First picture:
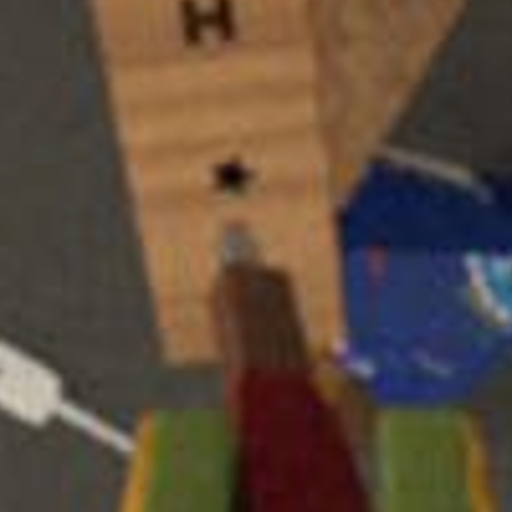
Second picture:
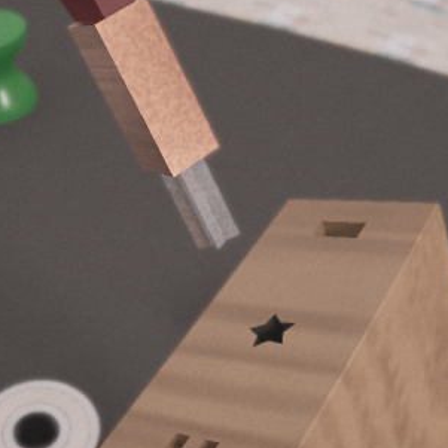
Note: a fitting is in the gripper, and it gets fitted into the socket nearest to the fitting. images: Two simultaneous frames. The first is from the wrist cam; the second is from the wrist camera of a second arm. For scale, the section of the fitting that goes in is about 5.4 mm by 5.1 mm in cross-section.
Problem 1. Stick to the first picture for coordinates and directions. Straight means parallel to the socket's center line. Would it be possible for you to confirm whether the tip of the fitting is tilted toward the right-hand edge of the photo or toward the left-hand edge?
It is tilted toward the left-hand edge.
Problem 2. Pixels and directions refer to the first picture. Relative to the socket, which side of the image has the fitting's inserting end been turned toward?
Left
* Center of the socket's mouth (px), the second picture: [271, 331]
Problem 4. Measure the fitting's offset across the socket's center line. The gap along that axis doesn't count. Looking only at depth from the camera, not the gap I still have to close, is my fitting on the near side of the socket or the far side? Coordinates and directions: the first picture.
It's on the near side.
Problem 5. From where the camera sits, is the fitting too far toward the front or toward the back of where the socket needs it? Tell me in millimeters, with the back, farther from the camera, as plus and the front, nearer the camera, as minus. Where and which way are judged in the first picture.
-2.2 mm
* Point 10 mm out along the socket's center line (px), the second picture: [247, 272]
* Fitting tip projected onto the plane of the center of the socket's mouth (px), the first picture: [231, 161]
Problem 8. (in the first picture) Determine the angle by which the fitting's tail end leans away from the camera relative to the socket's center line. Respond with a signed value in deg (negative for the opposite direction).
1.1
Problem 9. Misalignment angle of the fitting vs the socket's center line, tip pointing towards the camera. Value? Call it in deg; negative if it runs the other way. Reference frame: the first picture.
1.1
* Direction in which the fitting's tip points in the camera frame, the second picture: [0.45, 0.78, 0.45]
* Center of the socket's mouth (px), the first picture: [231, 176]
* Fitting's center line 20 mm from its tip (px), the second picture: [147, 93]
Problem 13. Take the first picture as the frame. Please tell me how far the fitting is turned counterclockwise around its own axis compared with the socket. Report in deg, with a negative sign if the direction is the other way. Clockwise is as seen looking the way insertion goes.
-24.0
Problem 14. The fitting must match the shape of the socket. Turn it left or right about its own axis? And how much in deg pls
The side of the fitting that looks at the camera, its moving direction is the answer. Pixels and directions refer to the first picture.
24.0° left
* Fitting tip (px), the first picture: [234, 232]
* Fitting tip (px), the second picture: [219, 238]
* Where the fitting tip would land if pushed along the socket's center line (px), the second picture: [262, 342]
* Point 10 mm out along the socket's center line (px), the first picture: [233, 216]
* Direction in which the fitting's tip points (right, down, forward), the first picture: [-0.17, -0.64, 0.75]
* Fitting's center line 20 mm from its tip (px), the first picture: [257, 329]
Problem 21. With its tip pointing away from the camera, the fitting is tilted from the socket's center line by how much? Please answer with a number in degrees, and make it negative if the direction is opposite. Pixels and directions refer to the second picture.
-5.3
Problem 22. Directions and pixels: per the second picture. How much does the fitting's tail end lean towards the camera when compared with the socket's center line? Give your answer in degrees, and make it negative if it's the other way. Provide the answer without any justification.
-5.3
